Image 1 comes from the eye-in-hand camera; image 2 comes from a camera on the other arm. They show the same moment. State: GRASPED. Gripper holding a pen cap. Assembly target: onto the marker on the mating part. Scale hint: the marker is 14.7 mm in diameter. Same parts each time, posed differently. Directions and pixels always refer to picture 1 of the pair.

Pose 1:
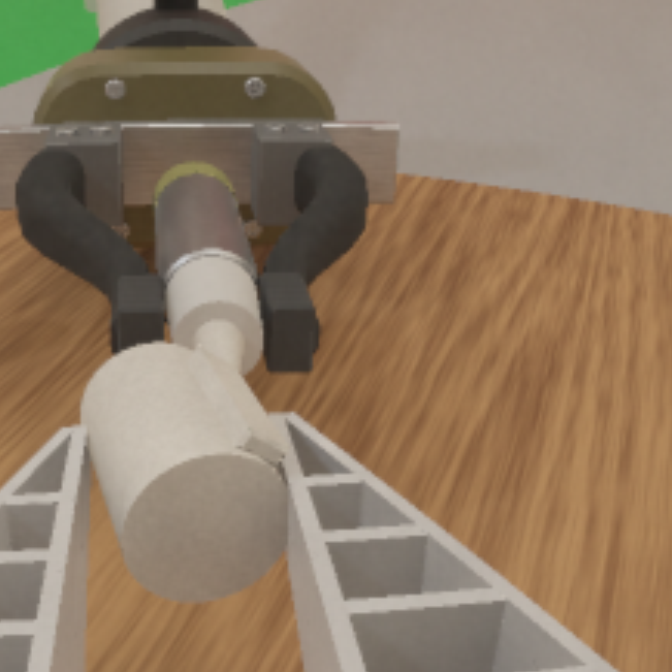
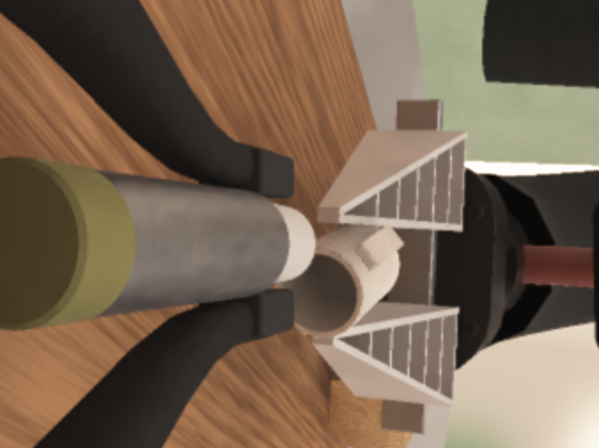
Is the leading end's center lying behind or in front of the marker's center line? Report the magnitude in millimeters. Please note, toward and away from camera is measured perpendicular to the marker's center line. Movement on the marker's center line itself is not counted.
in front, 1.1 mm
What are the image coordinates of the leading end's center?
(152, 408)

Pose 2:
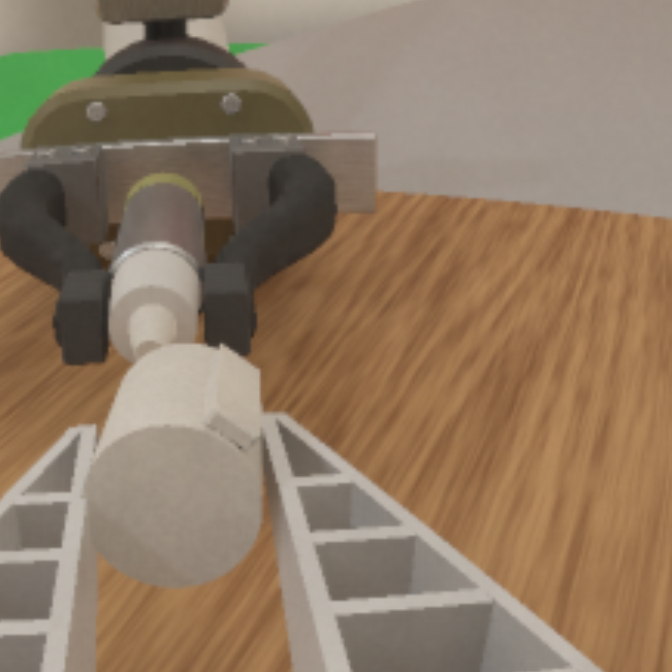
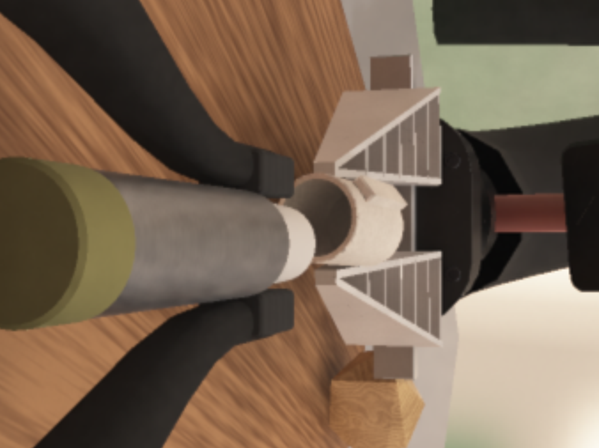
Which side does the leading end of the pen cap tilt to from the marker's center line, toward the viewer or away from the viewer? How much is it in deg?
away, 5°
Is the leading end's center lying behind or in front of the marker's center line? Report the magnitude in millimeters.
behind, 1.6 mm
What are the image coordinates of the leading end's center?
(187, 412)
